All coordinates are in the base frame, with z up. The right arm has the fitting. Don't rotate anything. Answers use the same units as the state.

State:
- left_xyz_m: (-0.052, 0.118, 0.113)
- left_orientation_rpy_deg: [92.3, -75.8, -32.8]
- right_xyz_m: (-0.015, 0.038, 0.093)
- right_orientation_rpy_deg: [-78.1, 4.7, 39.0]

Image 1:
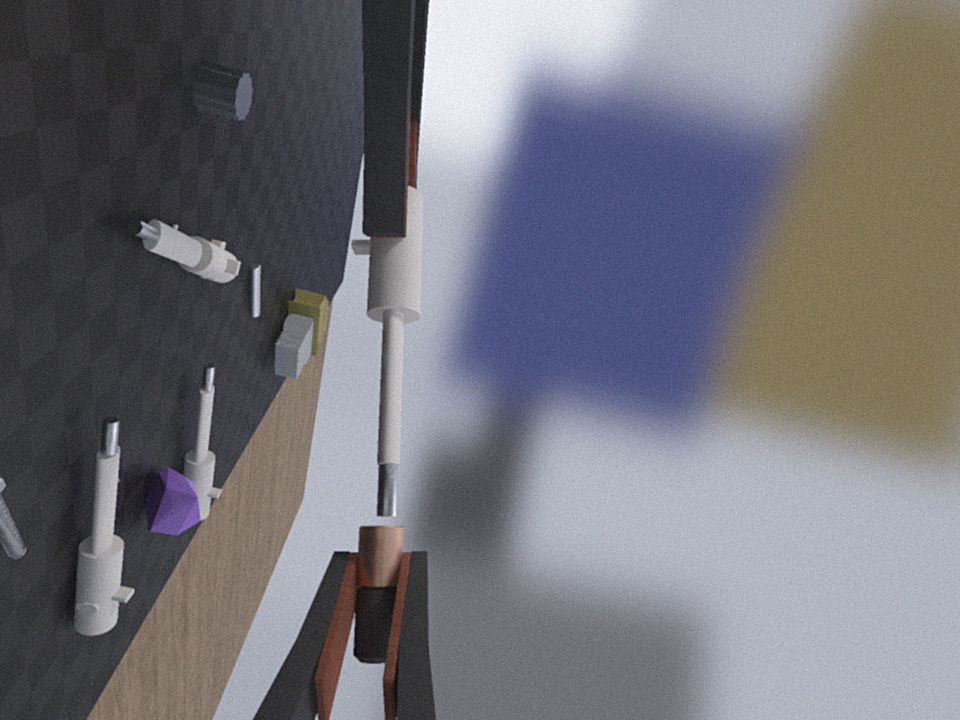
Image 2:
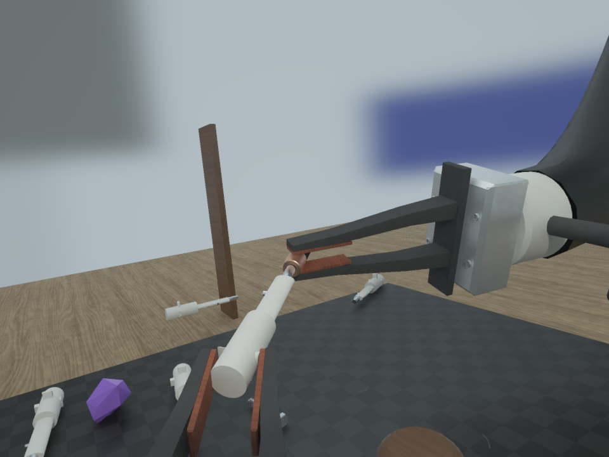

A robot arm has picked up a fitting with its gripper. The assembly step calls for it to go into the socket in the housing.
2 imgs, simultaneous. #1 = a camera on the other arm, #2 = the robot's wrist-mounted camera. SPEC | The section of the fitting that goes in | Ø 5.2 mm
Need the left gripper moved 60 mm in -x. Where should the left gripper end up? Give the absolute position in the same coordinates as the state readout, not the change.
(-0.112, 0.118, 0.113)
